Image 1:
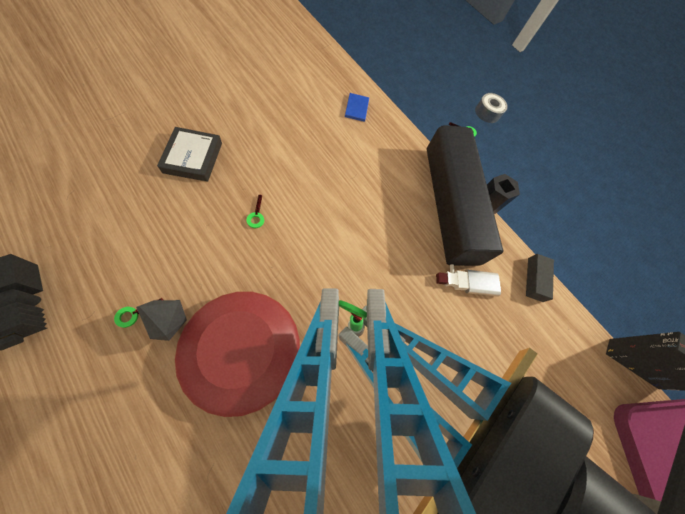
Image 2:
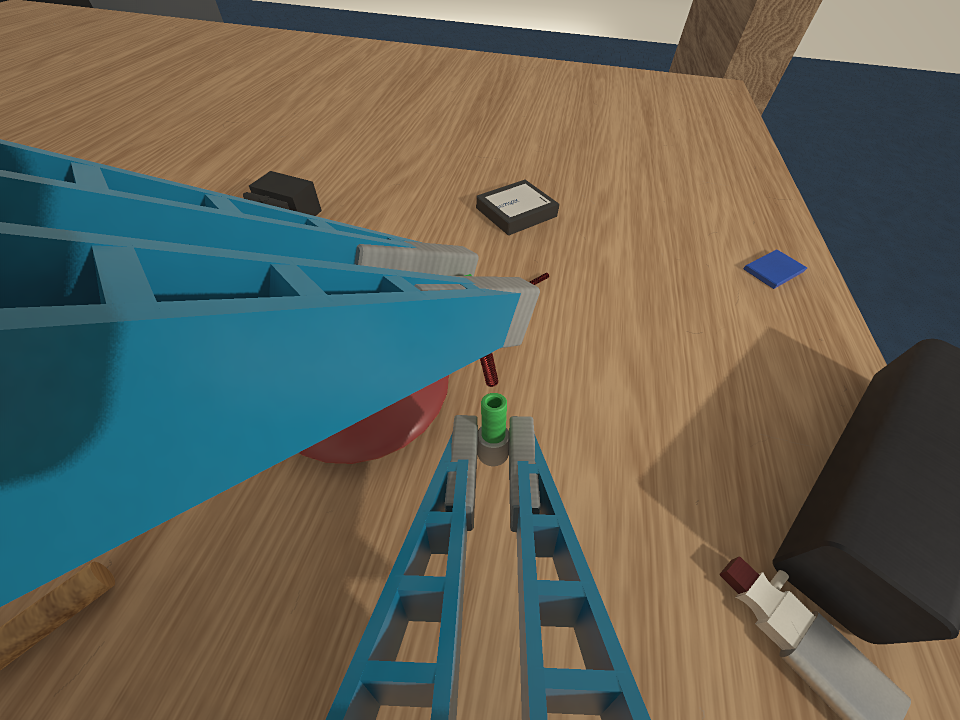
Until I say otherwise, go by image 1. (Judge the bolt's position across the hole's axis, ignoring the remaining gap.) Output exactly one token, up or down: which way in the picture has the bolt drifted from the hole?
down
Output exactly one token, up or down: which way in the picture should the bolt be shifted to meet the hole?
up
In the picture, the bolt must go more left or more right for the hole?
More left
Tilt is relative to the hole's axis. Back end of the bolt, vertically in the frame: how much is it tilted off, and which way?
6°, down
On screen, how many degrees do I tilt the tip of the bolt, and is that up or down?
6°, down
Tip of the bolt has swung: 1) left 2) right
2
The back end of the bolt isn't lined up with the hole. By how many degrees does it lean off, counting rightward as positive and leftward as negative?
-8°
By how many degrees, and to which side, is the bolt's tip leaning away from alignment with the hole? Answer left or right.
8 degrees, right
